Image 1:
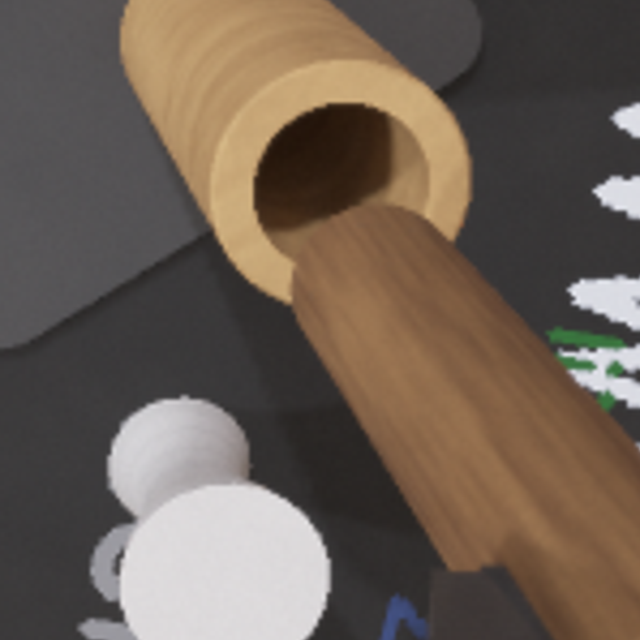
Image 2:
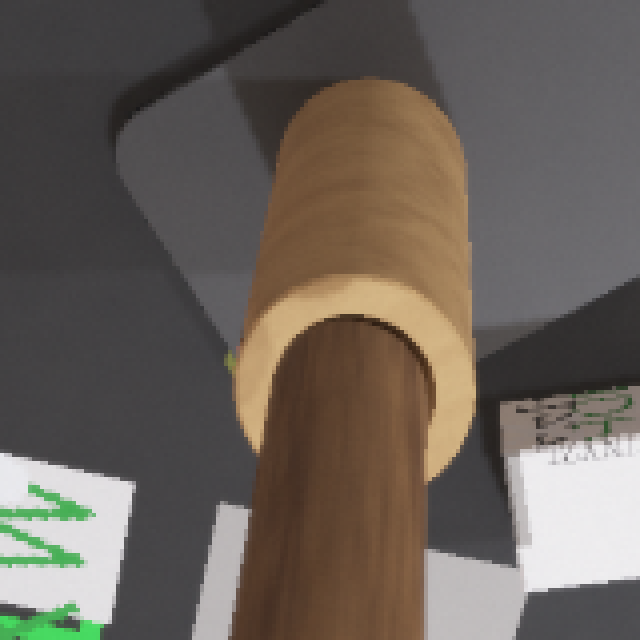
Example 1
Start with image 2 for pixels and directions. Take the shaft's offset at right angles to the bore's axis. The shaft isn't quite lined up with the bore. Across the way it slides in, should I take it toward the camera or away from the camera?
away
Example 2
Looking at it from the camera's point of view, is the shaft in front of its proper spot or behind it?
front
